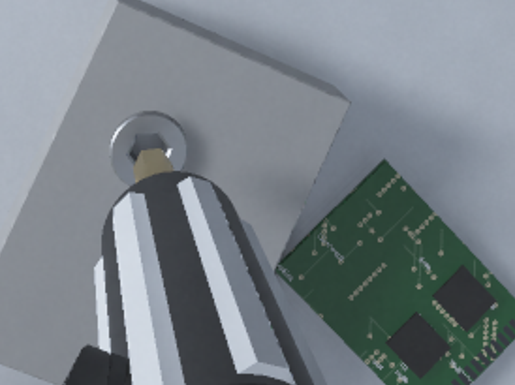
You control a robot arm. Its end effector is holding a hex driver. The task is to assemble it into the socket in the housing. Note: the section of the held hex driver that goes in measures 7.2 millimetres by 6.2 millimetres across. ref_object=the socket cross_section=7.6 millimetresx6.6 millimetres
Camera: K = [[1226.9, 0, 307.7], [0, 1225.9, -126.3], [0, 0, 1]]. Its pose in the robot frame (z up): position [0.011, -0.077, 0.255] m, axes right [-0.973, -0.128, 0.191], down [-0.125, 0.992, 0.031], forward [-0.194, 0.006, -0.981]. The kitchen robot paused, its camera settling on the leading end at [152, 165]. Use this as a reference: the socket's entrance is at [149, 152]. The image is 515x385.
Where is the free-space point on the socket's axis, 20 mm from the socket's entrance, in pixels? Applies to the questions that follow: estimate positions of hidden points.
[156, 180]
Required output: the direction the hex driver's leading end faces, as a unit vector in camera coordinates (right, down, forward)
[-0.19, -0.03, 0.98]
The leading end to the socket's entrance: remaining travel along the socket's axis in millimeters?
Hard to tell when looking along the axis: roughly 1 to 27 mm. A side view would settle it.
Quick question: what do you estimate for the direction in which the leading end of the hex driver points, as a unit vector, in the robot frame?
[0.00, 0.00, -1.00]
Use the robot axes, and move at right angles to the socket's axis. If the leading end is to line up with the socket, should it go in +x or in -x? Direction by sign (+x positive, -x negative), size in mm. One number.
0.0
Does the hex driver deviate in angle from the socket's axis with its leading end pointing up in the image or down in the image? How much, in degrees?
0 degrees
